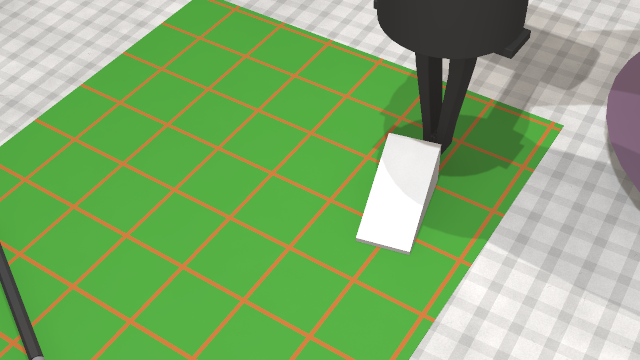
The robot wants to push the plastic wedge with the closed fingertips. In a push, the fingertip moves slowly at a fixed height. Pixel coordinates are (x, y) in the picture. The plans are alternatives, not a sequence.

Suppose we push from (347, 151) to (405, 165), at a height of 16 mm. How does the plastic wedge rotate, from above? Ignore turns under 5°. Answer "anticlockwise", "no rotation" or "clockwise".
clockwise

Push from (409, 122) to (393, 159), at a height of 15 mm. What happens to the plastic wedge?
It slides, and turns counterclockwise by about 10° (seen from above).

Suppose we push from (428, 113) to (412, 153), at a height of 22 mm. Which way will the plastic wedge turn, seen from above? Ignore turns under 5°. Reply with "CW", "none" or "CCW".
none

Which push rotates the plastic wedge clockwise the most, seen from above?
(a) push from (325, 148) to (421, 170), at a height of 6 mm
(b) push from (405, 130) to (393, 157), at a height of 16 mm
(a)
